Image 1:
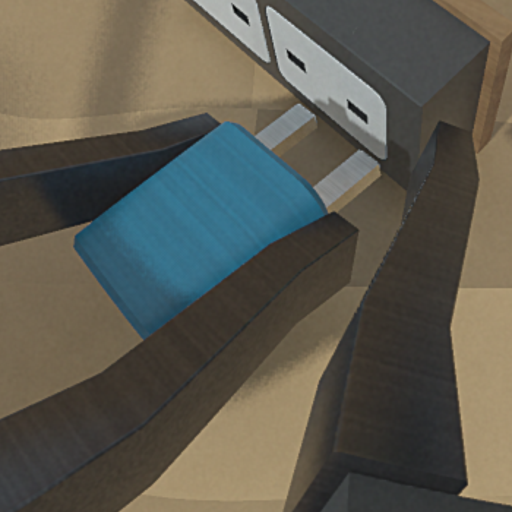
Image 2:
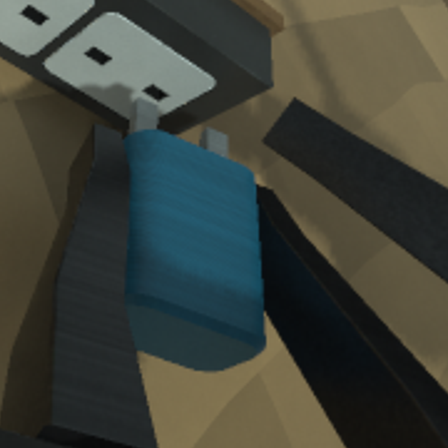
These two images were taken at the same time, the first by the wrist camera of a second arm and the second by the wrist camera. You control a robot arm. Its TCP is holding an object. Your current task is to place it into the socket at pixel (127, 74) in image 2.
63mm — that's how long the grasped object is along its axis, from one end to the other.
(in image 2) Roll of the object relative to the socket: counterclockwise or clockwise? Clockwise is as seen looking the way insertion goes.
Counterclockwise
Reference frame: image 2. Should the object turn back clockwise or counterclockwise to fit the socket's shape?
clockwise
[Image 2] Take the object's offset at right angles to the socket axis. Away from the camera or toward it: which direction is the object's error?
Away from the camera.
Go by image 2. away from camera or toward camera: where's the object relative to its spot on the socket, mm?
away from camera, 5.3 mm
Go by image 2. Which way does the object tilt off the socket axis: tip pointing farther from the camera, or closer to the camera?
Farther
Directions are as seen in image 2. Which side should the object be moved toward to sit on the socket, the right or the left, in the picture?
left
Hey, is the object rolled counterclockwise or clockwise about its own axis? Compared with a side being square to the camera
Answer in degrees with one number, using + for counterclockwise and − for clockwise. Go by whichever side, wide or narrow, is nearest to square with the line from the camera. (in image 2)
-31
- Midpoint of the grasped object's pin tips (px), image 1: (339, 136)
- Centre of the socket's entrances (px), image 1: (326, 85)
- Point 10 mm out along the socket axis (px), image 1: (297, 111)
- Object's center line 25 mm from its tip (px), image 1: (256, 203)
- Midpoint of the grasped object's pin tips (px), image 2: (179, 118)
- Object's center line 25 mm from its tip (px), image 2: (177, 193)
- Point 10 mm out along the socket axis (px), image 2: (124, 102)
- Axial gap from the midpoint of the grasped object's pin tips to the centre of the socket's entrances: 10.0 mm
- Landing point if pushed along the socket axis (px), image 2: (181, 91)
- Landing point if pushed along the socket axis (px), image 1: (369, 109)
